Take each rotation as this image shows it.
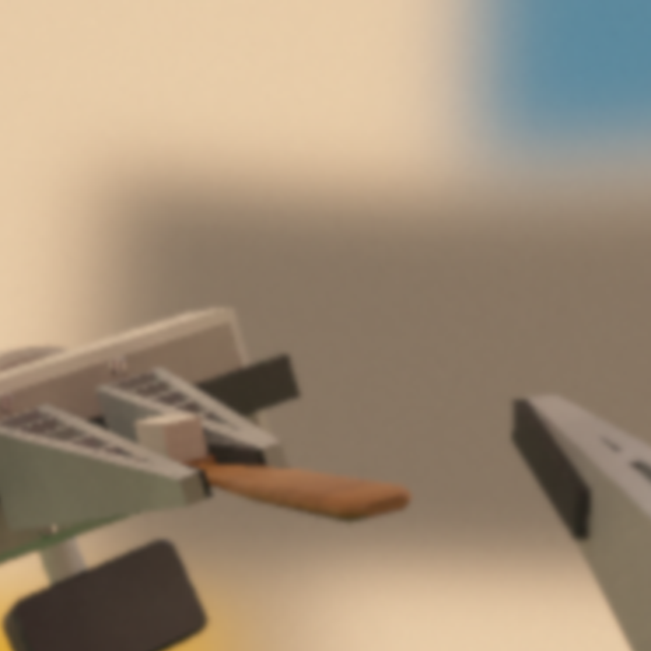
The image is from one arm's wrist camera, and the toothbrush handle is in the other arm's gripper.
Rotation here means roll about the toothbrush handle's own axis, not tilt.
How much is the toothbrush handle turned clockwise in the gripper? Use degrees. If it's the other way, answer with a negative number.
7
